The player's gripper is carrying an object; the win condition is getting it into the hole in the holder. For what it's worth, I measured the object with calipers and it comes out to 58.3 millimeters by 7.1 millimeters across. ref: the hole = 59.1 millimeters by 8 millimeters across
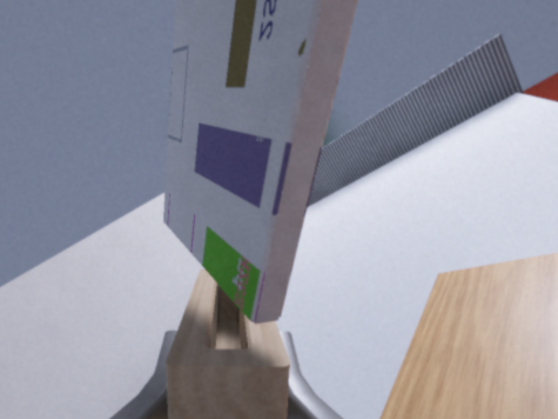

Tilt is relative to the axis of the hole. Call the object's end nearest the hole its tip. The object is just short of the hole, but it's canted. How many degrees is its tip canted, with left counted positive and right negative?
+7°

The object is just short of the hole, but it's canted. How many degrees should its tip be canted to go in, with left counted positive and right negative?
-7°

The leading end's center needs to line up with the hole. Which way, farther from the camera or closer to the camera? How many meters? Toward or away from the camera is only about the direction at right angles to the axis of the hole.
0.006 m farther

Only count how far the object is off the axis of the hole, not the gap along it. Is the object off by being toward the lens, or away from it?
Toward the lens, 6 mm.

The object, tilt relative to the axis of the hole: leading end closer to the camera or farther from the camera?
Farther

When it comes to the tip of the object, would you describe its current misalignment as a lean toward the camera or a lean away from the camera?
Away

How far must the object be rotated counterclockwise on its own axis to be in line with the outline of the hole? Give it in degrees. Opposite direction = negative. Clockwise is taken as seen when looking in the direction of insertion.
-27

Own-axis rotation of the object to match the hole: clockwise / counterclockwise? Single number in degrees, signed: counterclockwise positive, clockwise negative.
-27
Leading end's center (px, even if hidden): [207, 258]
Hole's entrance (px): [228, 299]
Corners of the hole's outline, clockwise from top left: [218, 273], [239, 273], [248, 347], [207, 347]
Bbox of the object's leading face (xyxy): [164, 222, 279, 323]
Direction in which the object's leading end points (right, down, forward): [-0.14, 0.89, 0.43]

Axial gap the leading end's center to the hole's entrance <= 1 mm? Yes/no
No
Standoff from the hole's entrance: 0.013 m
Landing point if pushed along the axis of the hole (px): [207, 306]
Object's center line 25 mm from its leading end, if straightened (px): [206, 153]
